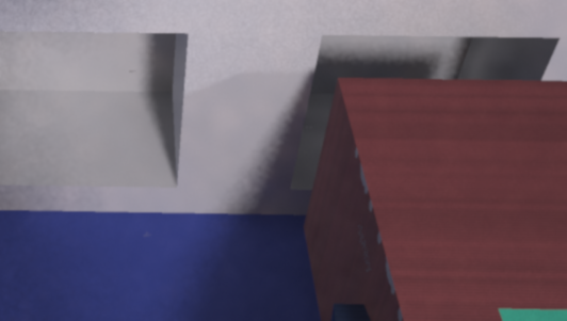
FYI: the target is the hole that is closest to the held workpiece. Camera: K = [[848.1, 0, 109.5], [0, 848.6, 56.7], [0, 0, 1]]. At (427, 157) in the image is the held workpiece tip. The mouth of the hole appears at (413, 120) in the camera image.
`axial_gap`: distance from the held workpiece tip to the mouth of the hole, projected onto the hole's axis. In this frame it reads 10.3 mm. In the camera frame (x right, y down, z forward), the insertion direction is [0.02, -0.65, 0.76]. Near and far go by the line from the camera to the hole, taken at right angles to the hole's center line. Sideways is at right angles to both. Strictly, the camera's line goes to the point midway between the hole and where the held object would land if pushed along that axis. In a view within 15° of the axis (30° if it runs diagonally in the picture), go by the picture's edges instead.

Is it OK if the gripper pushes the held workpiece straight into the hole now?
Yes. It's lined up and straight, so guide it straight in.
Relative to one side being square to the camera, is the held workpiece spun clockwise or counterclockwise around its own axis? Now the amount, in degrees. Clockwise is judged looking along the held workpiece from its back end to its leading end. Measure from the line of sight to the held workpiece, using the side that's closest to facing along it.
26 deg clockwise
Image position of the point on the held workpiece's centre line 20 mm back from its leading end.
(457, 242)
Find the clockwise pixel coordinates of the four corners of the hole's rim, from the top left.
(322, 34), (560, 37), (491, 192), (290, 189)
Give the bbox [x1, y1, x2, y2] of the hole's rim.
[290, 34, 560, 192]
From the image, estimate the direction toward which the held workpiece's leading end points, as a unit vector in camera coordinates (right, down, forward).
[0.02, -0.65, 0.76]
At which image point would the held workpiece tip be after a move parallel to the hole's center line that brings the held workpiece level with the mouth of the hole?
(414, 118)
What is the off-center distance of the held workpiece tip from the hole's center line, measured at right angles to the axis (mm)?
0.3
